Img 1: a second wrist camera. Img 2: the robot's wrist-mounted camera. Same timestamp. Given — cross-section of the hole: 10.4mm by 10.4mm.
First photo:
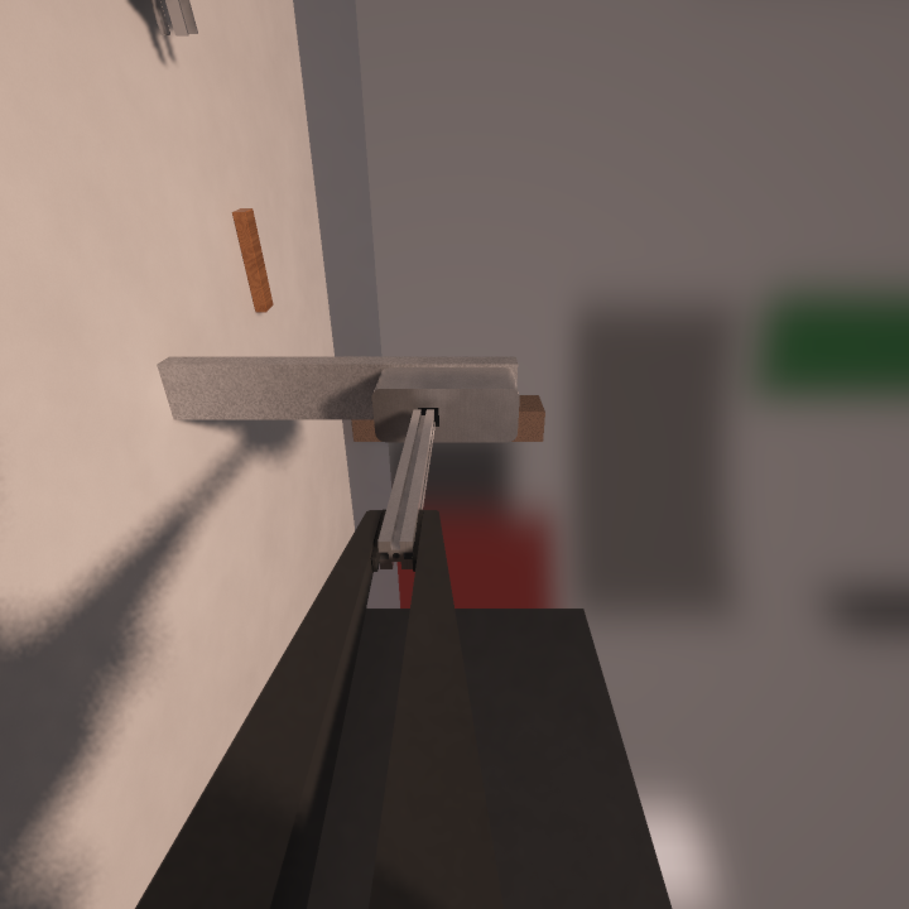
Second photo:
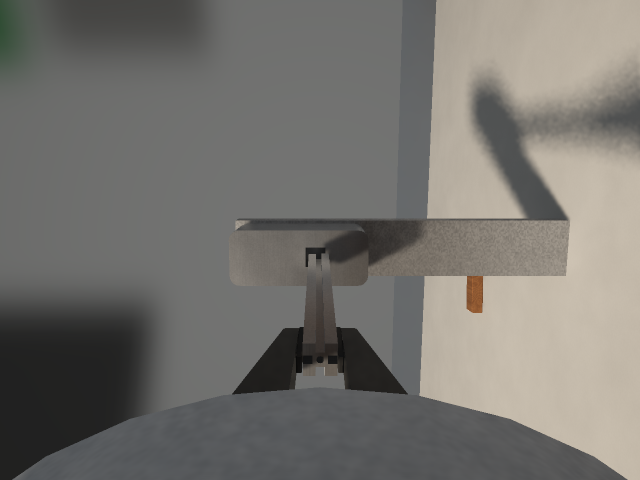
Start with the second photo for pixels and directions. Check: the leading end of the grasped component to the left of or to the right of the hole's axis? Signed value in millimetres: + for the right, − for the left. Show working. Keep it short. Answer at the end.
Tip at (318, 263), hole at (315, 257)
Gap along the axis ≈ 6.6 mm
Pushed straight in, it lands at (318, 260)
Its miss has a component of 3.2 px to the right
Scale that way ≈ 1.93 px/mm
Offset = 3.2 / 1.93 = 1.7 mm
Final answer: 1.7
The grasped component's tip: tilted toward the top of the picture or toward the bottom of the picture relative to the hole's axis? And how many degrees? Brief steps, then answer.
Tip at (318, 263)
50 mm back along its center line: (319, 294)
If it were straight, that would be at (318, 287)
The difference has a component of 6.9 px toward the bottom of the picture
At about 2.4 px/mm, that's 6.9 / 2.4 = 2.9 mm
Its back end leans asin(2.9 / 50) = 3° that way, so its tip points toward the top of the picture
Final answer: up, 3°
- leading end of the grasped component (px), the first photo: (424, 419)
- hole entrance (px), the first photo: (428, 417)
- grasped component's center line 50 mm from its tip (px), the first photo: (414, 465)
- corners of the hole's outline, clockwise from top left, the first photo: (417, 407), (438, 407), (439, 426), (418, 426)
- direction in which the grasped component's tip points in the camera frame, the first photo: [0.01, -0.45, 0.89]
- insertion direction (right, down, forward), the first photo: [0.00, -0.50, 0.87]
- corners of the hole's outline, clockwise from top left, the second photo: (305, 247), (325, 247), (325, 267), (305, 267)
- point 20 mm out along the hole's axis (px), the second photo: (315, 264)
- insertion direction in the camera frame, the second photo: [0.00, -0.15, 0.99]
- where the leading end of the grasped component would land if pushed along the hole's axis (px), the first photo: (425, 413)
